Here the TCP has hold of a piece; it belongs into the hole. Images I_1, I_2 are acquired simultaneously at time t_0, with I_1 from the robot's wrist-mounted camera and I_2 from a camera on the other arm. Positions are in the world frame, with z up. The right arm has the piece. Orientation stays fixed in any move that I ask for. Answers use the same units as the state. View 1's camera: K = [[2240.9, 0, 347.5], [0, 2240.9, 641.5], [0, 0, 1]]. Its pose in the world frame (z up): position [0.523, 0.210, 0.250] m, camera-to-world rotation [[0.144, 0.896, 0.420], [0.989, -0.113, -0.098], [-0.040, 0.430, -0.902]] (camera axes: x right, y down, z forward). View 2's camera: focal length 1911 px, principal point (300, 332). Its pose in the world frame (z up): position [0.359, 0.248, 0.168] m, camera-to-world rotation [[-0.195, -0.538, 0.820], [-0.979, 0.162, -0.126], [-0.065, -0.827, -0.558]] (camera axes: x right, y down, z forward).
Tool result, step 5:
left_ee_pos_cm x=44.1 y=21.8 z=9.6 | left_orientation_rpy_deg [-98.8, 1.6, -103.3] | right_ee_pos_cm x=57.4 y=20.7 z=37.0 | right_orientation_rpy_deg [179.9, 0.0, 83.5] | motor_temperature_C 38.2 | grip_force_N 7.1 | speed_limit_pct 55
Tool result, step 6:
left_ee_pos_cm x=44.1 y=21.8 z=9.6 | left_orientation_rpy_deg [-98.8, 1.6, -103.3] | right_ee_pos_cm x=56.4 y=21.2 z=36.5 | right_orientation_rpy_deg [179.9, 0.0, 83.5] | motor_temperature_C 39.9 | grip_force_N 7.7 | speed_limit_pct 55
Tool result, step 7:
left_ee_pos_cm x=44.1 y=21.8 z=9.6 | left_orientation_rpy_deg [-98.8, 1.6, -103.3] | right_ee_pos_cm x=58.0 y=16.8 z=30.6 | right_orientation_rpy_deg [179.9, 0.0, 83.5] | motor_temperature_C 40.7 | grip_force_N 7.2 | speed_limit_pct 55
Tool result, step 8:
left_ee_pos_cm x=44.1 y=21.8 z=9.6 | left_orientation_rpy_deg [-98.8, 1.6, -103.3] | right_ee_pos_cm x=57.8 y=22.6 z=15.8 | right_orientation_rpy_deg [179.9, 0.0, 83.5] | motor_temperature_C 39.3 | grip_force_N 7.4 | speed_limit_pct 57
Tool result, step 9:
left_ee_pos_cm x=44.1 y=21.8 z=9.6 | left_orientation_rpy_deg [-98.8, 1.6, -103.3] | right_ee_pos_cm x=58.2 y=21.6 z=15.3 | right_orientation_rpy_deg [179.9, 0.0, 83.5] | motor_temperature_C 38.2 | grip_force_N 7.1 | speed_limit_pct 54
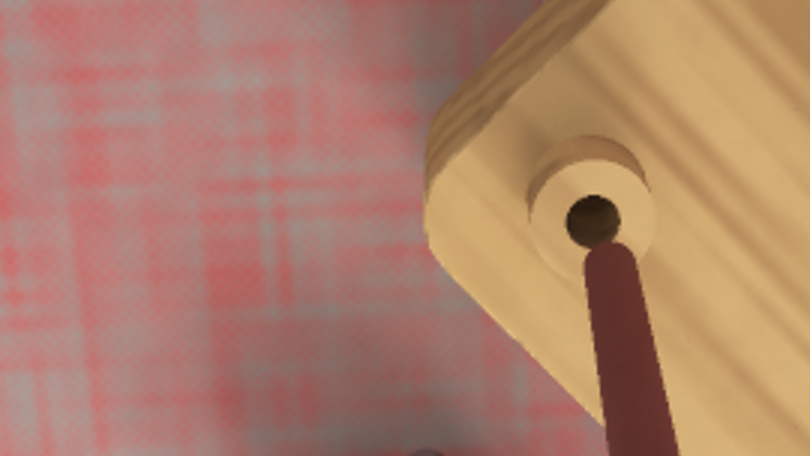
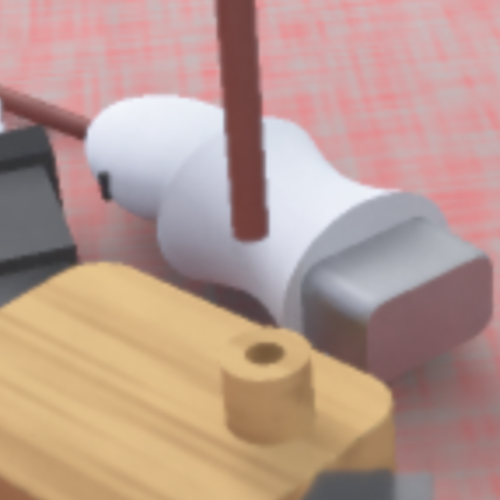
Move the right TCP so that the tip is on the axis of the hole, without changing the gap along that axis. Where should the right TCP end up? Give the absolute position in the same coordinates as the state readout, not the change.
x=58.3 y=21.5 z=15.3
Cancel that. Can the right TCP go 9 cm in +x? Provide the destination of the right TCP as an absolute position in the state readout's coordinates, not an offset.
x=67.2 y=21.6 z=15.3
